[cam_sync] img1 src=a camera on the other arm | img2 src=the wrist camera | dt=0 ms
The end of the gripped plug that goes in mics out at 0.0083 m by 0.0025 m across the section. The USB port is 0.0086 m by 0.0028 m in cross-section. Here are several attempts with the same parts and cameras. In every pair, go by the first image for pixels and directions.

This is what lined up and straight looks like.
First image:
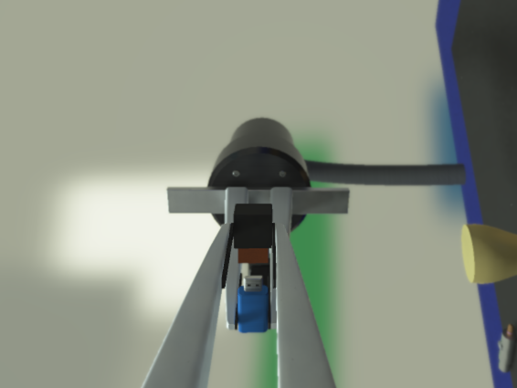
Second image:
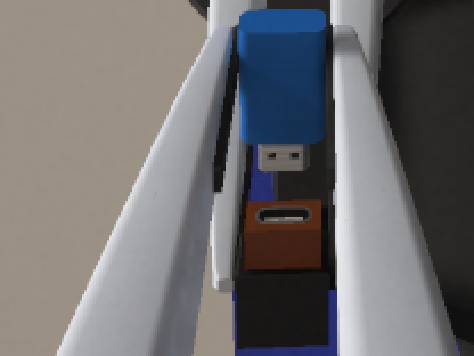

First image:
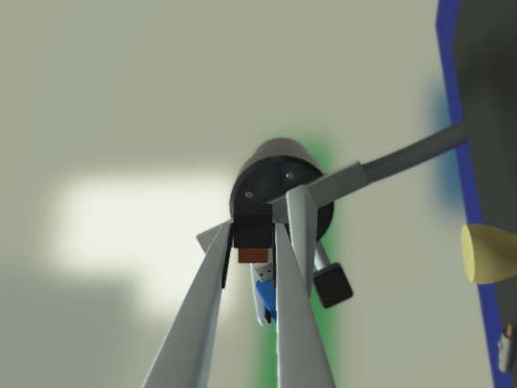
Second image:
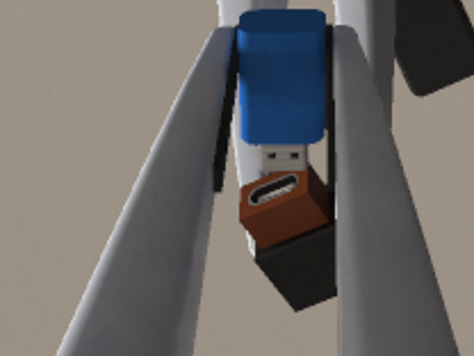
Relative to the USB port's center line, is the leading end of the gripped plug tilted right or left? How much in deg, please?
left, 27 degrees
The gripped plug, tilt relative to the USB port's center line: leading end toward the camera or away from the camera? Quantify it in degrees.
away, 9 degrees
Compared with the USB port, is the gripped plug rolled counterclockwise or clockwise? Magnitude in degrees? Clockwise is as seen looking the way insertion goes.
0 degrees
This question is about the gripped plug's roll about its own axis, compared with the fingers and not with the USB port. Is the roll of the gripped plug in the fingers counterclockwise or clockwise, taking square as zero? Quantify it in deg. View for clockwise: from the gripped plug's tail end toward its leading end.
0 degrees
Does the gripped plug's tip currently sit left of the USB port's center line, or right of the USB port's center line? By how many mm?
right, 3.8 mm
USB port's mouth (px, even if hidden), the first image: x=253, y=258
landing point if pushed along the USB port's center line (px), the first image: x=262, y=258

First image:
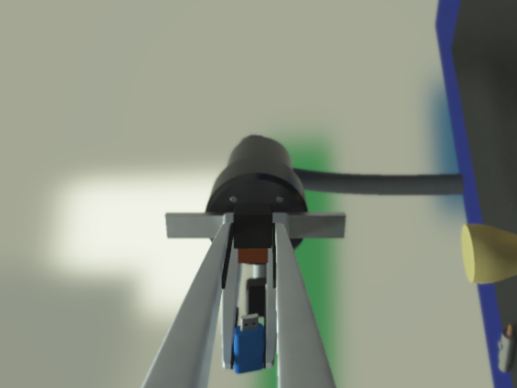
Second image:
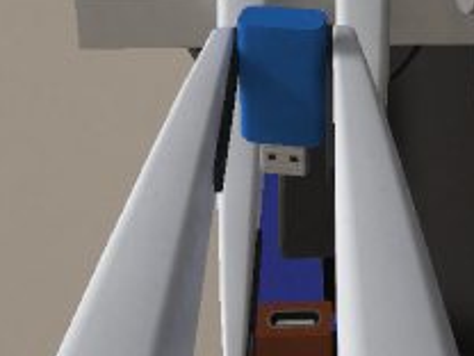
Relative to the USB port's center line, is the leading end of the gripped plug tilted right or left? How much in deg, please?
right, 1 degree
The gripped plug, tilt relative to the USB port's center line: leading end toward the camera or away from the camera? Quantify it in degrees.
away, 4 degrees
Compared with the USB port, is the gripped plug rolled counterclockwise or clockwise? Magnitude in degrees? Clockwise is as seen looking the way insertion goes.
clockwise, 12 degrees
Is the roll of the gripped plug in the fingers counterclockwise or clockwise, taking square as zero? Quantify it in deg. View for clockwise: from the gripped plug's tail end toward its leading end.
clockwise, 12 degrees
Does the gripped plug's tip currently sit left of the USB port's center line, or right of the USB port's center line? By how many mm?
left, 1.6 mm
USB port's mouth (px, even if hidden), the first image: x=253, y=258
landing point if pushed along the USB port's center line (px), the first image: x=249, y=260

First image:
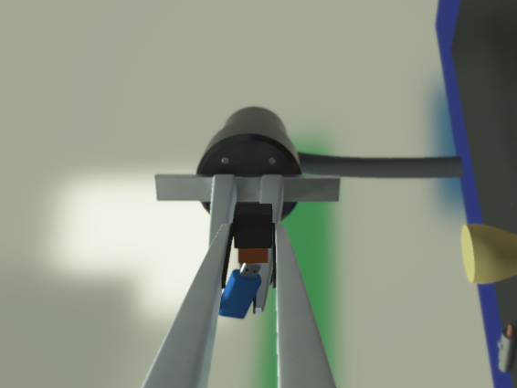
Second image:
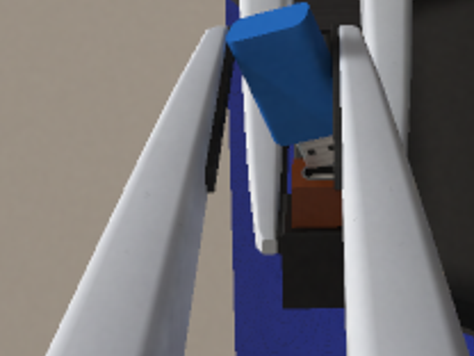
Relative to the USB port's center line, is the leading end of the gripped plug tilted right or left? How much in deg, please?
right, 21 degrees
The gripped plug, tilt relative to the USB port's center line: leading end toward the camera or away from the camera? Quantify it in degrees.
0 degrees
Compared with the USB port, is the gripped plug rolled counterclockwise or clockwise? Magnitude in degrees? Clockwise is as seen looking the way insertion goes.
clockwise, 11 degrees
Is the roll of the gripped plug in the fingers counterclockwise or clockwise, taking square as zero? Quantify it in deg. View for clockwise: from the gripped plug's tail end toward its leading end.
clockwise, 11 degrees
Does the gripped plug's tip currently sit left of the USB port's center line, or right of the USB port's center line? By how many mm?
0.0 mm
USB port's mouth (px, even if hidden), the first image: x=253, y=258
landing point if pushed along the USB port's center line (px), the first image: x=253, y=257

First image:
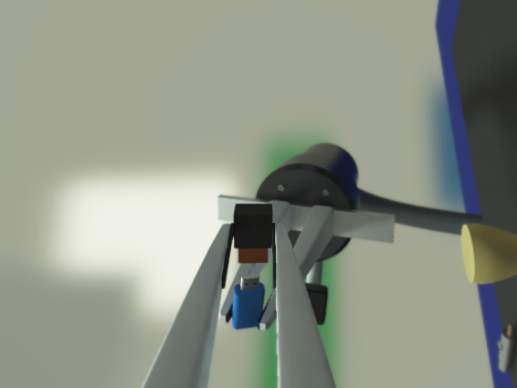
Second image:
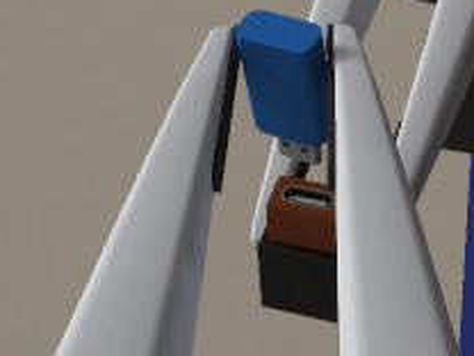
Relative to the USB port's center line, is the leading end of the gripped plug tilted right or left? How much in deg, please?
right, 4 degrees
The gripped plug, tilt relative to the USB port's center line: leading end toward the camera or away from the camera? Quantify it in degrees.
toward, 5 degrees
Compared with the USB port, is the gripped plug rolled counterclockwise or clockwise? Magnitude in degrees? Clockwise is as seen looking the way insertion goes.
clockwise, 11 degrees
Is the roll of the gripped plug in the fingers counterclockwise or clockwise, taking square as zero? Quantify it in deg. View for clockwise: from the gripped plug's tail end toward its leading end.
clockwise, 28 degrees
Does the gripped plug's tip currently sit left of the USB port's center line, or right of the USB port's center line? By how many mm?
left, 1.1 mm
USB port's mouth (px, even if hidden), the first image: x=253, y=258
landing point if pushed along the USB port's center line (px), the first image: x=250, y=259
